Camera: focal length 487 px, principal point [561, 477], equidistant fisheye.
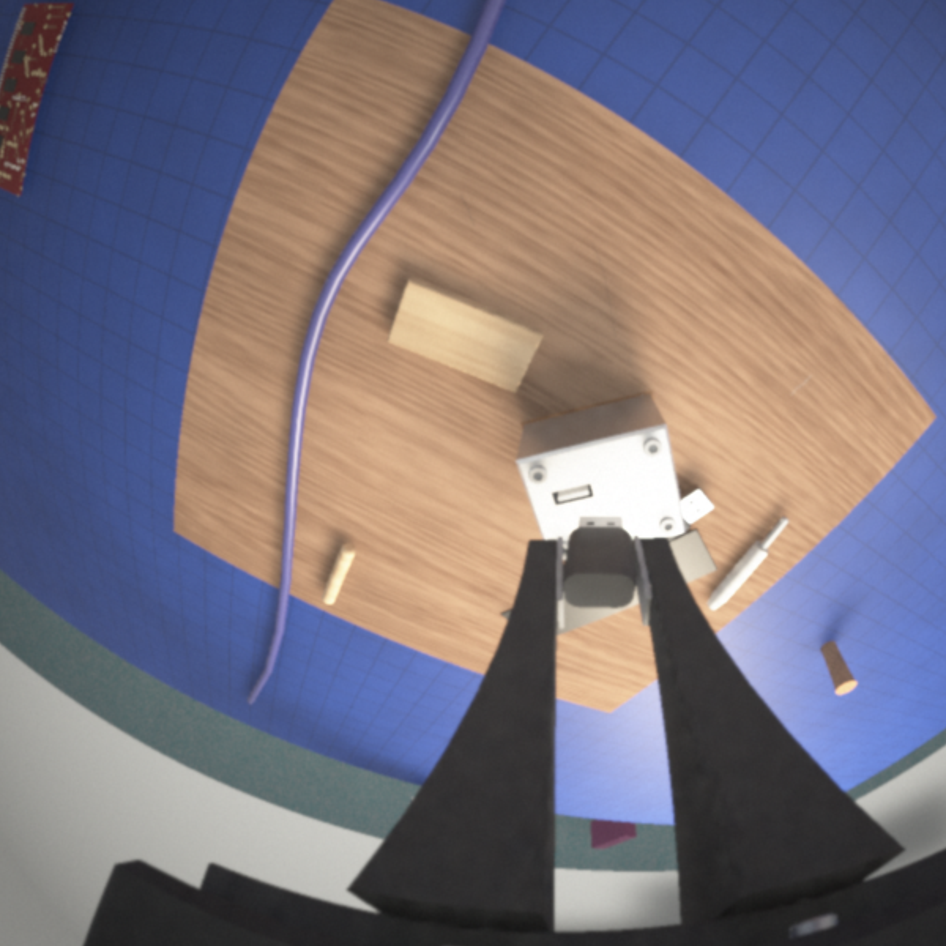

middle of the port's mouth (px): [572, 494]
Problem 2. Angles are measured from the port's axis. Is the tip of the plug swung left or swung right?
It's swung right.
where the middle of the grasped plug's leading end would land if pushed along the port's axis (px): [597, 492]
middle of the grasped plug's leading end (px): [600, 522]
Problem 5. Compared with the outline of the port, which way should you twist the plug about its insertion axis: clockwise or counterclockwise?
Twist it counterclockwise.
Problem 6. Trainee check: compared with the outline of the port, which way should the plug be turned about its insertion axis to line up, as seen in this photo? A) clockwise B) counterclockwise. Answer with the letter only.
B
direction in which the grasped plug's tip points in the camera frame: [0.08, -0.31, 0.95]
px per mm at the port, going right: 3.3
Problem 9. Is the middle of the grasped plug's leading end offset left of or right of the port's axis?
right
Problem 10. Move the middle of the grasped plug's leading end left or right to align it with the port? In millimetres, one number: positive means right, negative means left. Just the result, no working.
-7.5
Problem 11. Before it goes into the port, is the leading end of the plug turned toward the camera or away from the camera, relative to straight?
away
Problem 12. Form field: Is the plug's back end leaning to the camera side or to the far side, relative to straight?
The back end leans 8.8° to the camera side.
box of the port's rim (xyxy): [550, 482, 594, 506]
